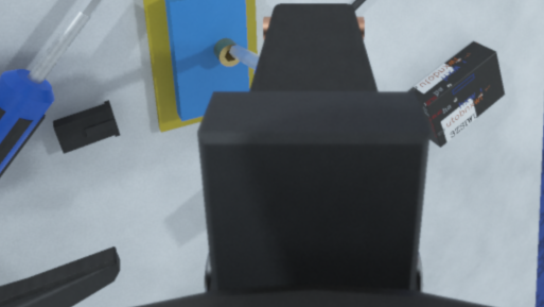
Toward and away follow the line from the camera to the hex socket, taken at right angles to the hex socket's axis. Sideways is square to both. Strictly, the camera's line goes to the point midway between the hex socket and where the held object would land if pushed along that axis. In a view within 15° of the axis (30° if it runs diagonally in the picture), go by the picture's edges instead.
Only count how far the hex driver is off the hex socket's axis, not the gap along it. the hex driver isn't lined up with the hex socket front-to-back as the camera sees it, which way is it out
forward, toward the camera

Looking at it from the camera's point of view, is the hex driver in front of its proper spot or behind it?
front

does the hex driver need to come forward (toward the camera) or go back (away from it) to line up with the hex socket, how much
back, 1 mm

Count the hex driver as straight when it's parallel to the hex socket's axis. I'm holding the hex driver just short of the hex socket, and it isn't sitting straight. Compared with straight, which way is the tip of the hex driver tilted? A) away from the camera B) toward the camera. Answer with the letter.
A

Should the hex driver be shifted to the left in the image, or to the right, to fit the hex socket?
It should be shifted to the left.

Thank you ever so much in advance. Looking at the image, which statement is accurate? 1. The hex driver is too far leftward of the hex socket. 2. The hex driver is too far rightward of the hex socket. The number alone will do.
2

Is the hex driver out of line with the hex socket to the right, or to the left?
right
